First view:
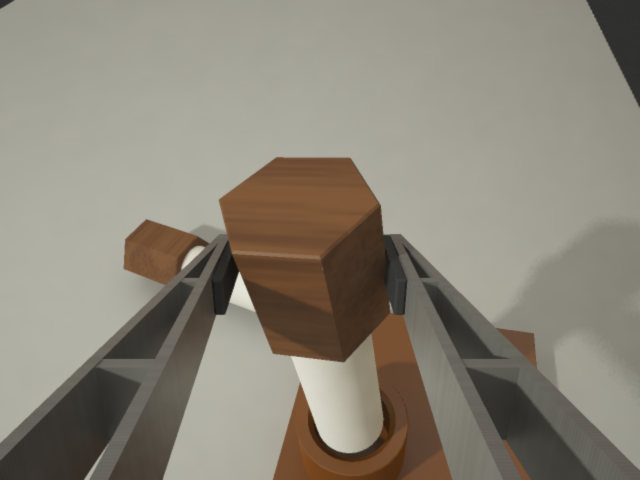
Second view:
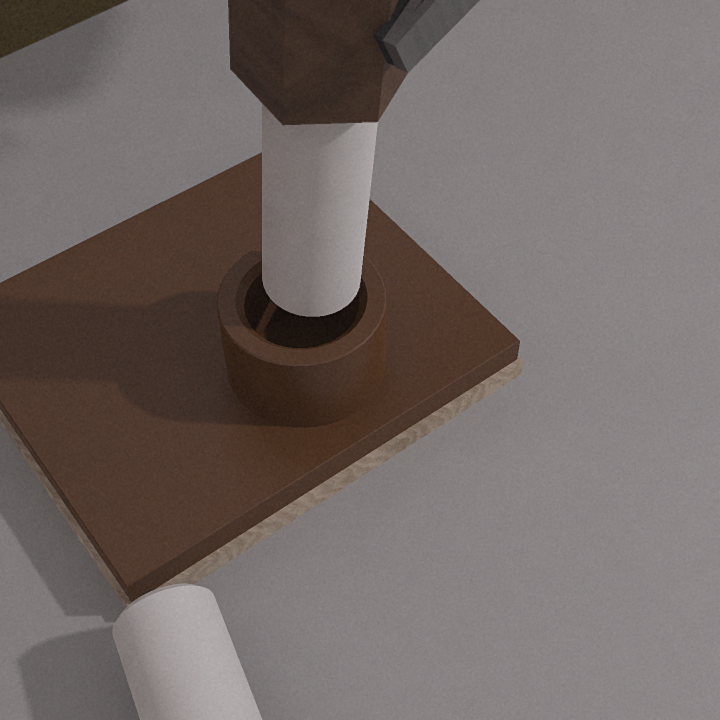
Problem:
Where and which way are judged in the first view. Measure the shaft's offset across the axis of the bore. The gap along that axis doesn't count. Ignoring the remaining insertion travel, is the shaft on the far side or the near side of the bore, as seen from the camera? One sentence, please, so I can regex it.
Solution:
It is on the near side.
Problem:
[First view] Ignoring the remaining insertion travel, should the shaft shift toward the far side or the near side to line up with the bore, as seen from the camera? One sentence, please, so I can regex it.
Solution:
It should shift toward the far side.
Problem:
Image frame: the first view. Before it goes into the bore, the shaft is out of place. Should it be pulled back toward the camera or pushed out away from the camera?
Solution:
Pushed out
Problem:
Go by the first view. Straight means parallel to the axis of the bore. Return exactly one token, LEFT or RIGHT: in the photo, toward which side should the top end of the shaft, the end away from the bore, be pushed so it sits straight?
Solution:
RIGHT
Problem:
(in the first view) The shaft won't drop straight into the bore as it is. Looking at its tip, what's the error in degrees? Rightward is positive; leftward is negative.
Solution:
+5.3°
